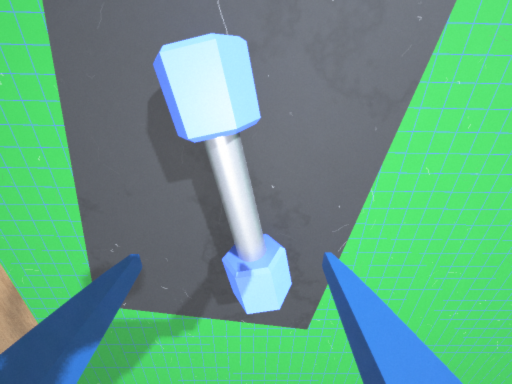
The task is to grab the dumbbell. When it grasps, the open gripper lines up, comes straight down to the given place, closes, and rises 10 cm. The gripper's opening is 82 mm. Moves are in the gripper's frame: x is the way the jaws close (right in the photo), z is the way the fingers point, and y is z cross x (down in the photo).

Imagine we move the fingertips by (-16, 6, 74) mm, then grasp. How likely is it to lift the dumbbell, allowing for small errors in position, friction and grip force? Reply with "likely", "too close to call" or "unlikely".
likely
